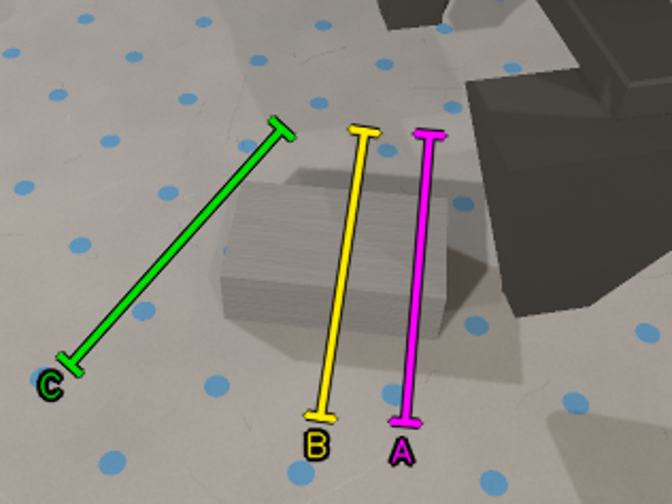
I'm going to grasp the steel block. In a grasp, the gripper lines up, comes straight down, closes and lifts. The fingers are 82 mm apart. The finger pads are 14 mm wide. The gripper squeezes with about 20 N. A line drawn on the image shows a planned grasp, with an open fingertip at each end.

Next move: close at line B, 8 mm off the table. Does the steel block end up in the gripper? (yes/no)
yes
